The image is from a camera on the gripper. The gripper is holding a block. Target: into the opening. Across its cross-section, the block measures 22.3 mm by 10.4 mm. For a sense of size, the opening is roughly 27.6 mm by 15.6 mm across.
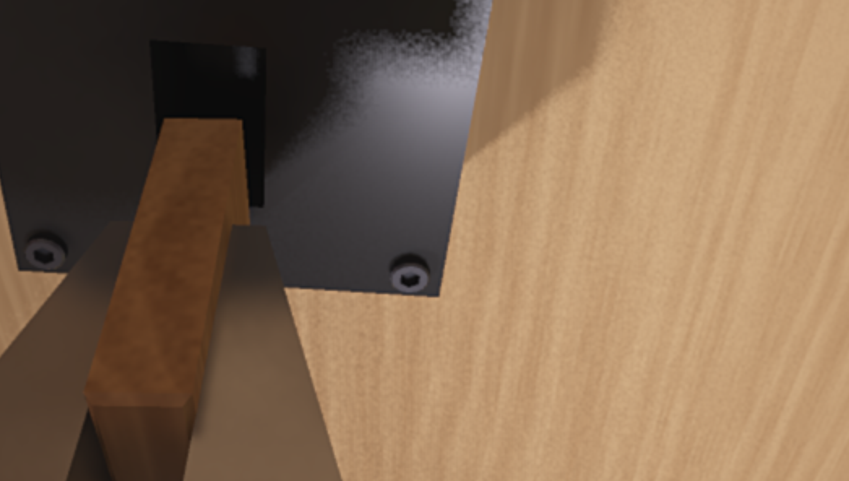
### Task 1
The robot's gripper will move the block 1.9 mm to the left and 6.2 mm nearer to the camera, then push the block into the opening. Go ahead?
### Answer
Not yet. Tilt the block's tail end 2° to the left and 5° nearer to the camera, pivoting on its tip. Turn it 3° clockwise, as seen from its tail end. Then make that move, and slide it straight in.

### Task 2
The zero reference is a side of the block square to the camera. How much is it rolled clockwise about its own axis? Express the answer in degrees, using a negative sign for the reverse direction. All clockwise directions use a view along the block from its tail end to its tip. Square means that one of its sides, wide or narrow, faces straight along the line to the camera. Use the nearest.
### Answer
-13
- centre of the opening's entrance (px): (210, 129)
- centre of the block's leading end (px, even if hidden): (211, 175)
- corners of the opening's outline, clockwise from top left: (149, 39), (266, 48), (264, 207), (161, 201)
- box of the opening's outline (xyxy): [149, 39, 266, 207]
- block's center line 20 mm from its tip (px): (188, 283)
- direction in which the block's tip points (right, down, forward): [0.00, -0.63, 0.78]
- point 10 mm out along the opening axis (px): (198, 171)
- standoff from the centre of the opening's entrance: 2.3 mm
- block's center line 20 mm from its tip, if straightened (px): (184, 272)
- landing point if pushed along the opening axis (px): (213, 166)
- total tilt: 6°
